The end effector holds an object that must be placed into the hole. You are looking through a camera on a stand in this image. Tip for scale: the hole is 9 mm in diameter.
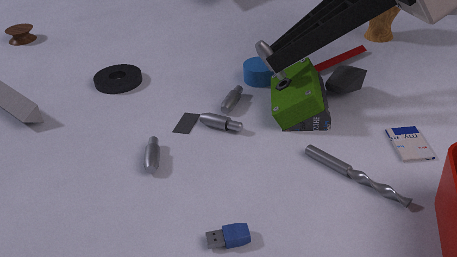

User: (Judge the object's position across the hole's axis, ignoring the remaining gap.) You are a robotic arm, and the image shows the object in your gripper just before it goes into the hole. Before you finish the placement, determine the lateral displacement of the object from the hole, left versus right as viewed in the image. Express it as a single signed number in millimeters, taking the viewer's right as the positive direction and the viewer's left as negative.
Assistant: +3.3 mm
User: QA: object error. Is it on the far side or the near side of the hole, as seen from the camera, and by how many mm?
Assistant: Near side, 3.8 mm
